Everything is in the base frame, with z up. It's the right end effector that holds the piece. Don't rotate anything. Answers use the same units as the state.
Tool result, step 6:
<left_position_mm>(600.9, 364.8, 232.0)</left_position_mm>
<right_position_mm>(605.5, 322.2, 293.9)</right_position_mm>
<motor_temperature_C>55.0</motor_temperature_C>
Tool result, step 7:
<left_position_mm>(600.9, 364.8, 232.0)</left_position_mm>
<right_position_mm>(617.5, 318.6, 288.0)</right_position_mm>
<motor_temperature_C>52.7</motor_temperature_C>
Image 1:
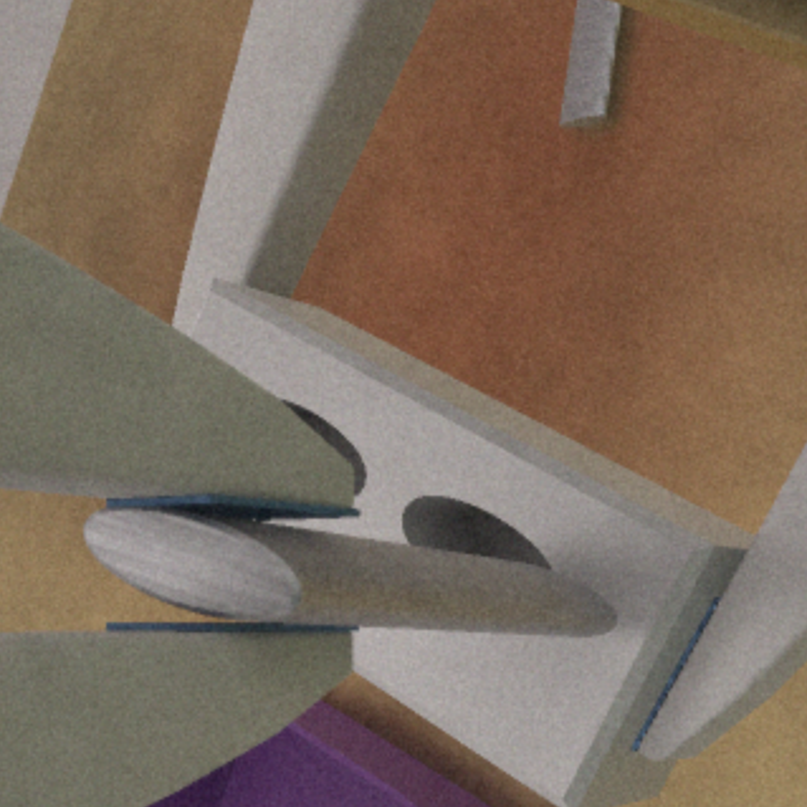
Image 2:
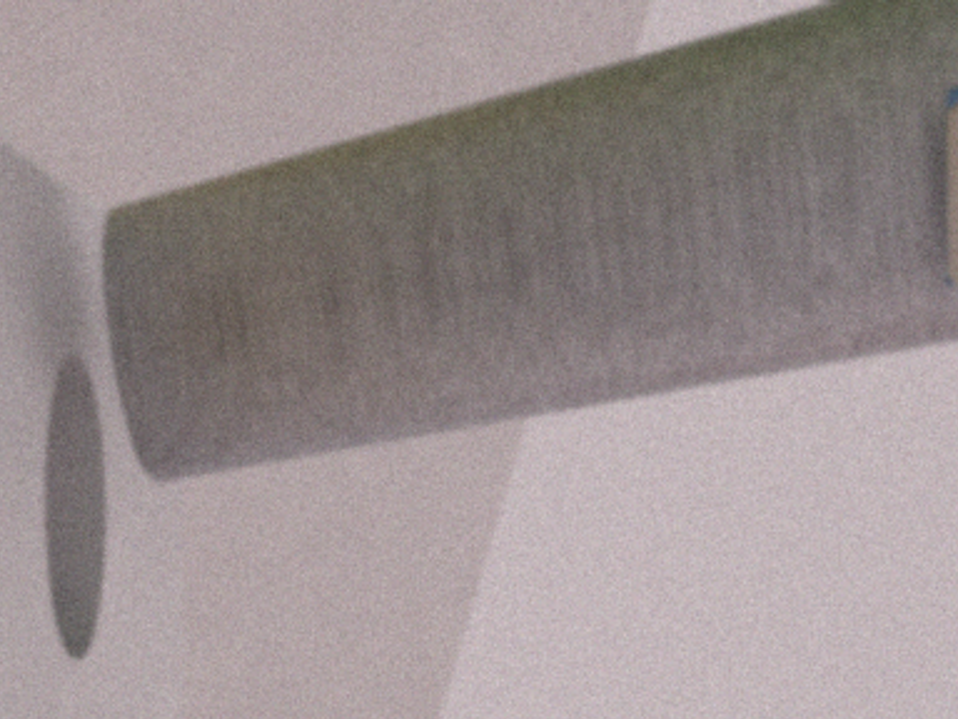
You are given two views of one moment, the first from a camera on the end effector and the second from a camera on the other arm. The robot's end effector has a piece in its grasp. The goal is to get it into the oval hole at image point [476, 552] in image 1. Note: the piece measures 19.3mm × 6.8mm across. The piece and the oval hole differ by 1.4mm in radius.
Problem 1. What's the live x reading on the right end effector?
617.5 mm
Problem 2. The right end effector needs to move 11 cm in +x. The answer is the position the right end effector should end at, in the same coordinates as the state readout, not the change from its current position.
(727.5, 318.6, 288.0)
